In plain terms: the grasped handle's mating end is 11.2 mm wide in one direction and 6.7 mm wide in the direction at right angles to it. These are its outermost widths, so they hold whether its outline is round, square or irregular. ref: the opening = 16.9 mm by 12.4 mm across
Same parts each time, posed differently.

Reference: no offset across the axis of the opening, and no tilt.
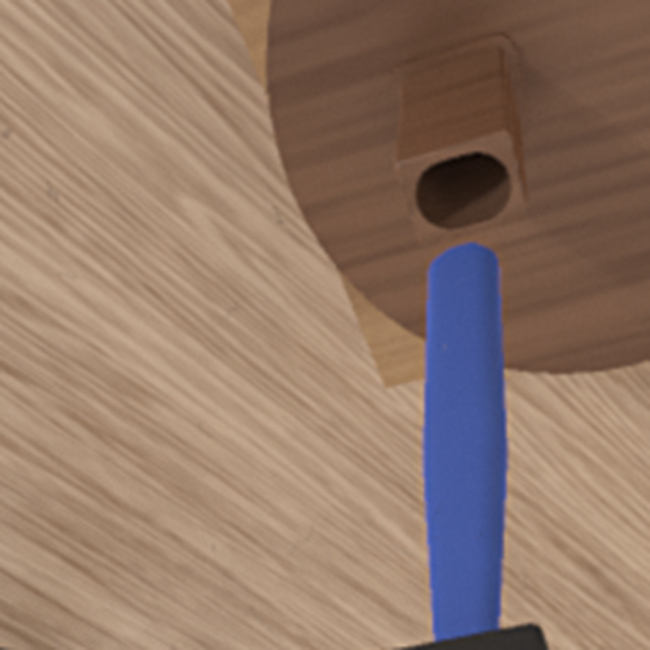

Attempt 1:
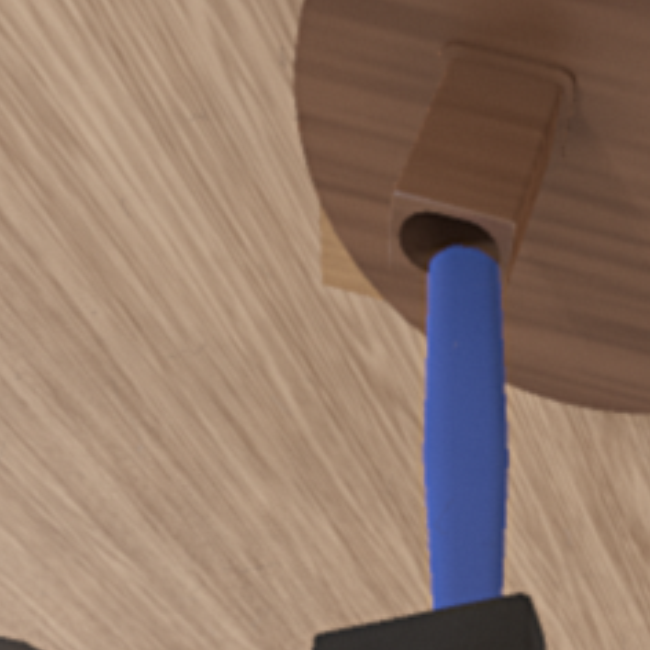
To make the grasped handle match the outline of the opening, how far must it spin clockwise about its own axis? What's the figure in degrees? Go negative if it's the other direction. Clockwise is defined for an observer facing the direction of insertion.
-2
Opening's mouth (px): (448, 247)

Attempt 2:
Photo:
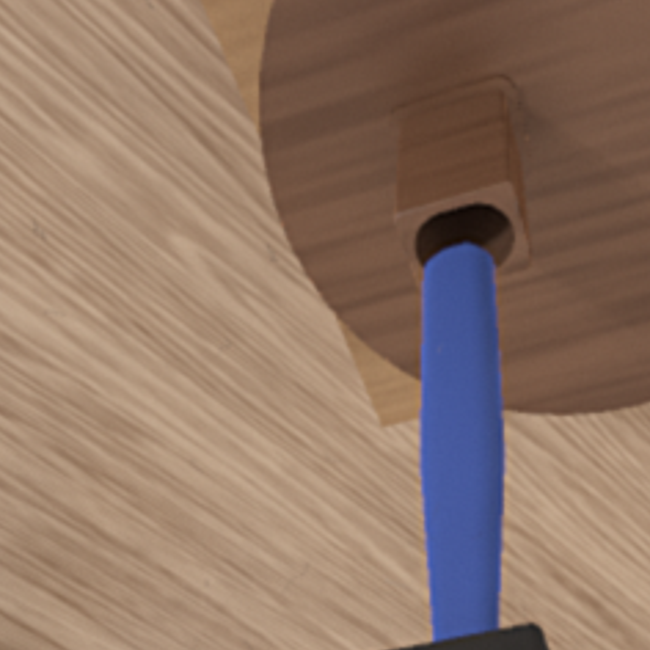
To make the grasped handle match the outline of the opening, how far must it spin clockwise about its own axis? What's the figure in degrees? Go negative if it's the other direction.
0
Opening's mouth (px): (464, 242)

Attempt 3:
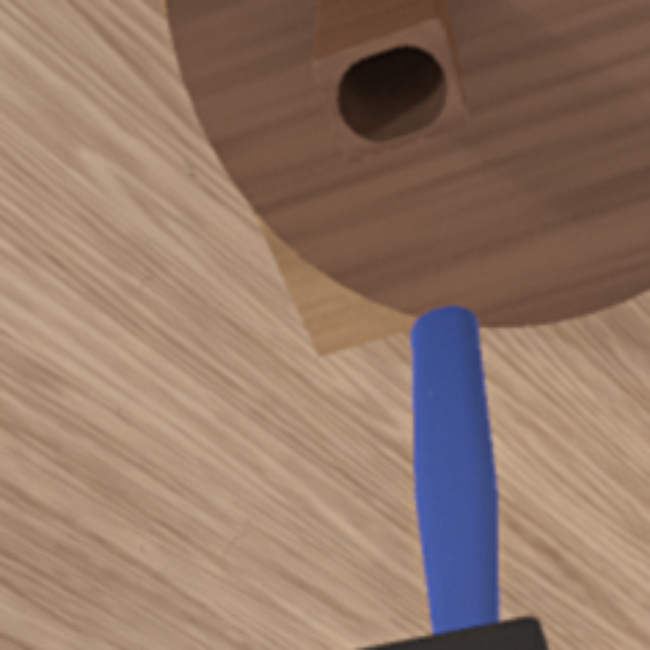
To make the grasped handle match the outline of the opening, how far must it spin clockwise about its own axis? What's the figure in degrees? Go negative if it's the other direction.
-2
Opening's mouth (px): (392, 94)

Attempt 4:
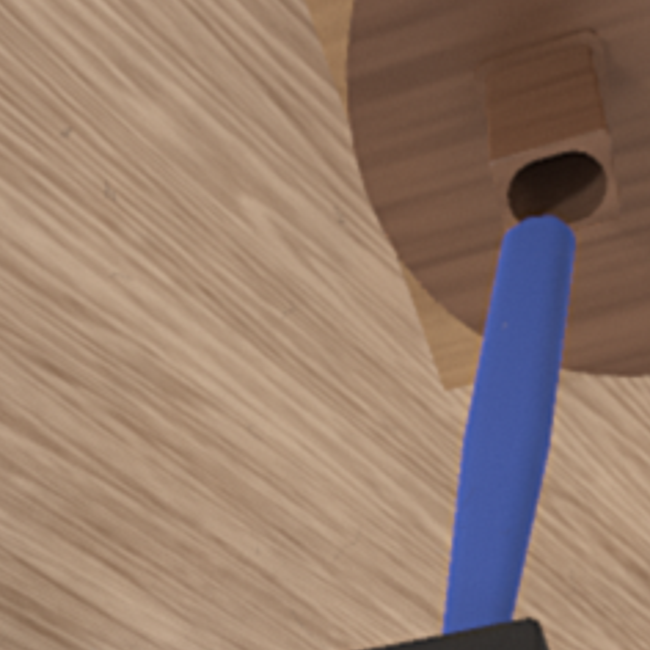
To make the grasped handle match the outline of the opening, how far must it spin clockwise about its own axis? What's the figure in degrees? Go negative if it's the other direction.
-5
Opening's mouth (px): (557, 191)

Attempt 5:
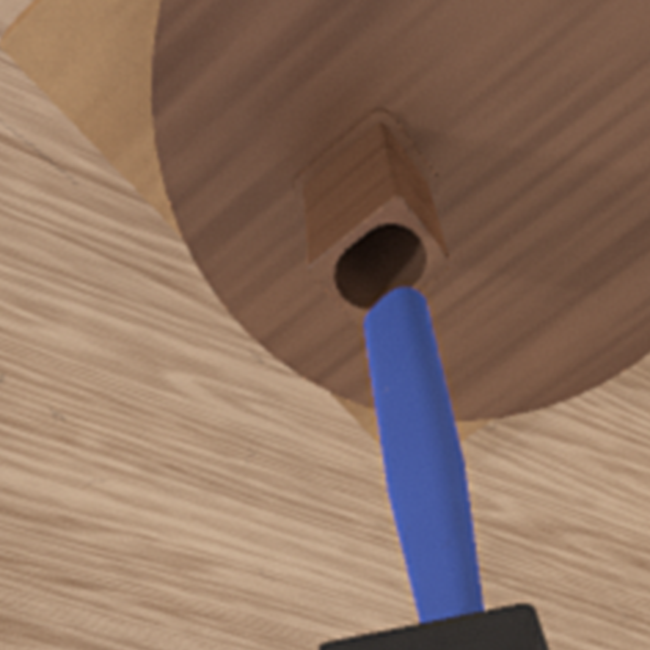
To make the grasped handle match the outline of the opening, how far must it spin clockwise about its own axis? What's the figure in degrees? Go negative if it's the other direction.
0
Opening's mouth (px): (380, 267)
